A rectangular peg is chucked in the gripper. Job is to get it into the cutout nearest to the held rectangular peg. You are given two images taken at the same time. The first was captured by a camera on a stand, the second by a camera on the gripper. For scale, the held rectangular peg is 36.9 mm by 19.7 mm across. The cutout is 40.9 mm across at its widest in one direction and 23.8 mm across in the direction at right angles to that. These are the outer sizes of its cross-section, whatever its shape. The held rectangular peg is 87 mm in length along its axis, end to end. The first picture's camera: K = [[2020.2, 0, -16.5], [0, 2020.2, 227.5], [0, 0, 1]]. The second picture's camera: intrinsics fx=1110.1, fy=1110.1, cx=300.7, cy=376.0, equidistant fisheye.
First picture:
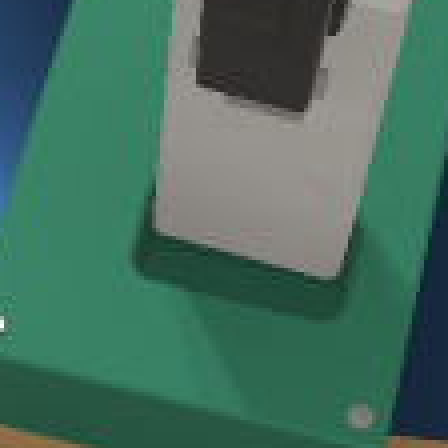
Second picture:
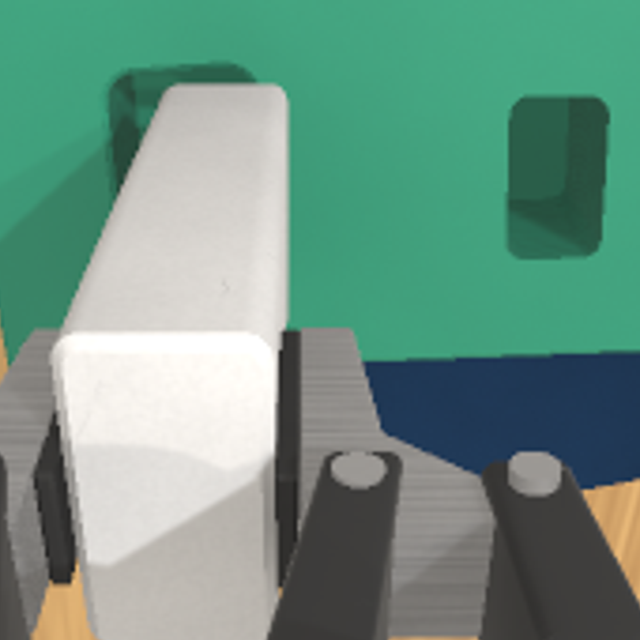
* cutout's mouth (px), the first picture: x=246, y=244
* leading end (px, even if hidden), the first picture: x=254, y=217
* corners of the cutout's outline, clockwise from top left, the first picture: x=157, y=170, x=363, y=218, x=339, y=322, x=128, y=271
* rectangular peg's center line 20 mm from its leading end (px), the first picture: x=264, y=161
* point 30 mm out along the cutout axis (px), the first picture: x=262, y=161
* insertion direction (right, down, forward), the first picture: [0.02, 0.51, 0.86]
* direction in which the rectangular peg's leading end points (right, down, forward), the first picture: [0.02, 0.51, 0.86]
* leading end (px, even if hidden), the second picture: x=227, y=191
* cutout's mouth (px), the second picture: x=188, y=192
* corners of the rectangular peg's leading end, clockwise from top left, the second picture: x=169, y=90, x=279, y=89, x=281, y=287, x=179, y=288
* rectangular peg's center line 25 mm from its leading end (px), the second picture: x=216, y=252
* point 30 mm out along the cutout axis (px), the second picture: x=168, y=267
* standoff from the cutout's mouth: 0.2 mm
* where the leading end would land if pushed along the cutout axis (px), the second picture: x=227, y=191
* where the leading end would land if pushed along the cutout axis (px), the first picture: x=254, y=217

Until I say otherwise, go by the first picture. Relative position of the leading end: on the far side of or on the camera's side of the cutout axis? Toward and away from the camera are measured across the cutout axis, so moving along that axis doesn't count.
far side

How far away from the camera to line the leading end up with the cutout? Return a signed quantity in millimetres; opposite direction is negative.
-6.4

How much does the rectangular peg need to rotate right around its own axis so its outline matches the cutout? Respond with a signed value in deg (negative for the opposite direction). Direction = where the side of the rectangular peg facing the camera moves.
2.6

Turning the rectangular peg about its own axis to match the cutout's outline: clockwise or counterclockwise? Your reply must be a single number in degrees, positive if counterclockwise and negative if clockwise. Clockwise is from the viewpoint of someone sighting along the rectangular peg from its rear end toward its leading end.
2.6
